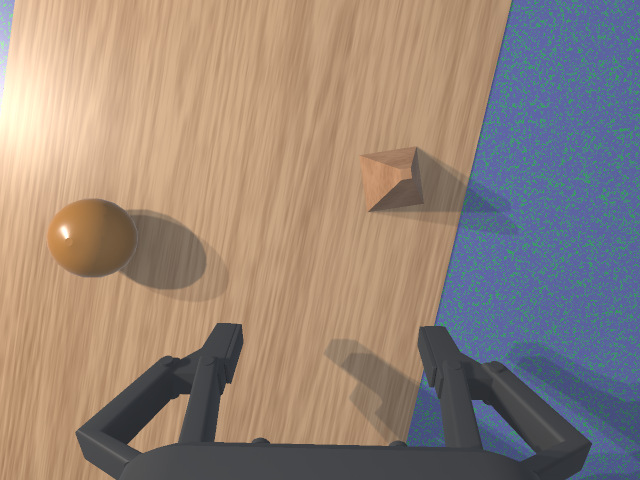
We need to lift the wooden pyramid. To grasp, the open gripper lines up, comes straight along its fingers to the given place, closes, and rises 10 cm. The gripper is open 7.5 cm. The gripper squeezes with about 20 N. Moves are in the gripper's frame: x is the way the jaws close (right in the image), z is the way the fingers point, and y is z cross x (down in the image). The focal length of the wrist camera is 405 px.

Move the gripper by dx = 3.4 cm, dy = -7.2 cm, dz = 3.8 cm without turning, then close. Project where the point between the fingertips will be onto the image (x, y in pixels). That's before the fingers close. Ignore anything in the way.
[408, 146]

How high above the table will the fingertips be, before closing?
2.7 cm

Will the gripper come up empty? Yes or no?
Yes

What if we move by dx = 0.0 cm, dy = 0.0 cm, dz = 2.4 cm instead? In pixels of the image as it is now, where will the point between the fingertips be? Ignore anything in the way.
[330, 302]

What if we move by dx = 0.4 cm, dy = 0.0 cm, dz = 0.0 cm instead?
[338, 334]
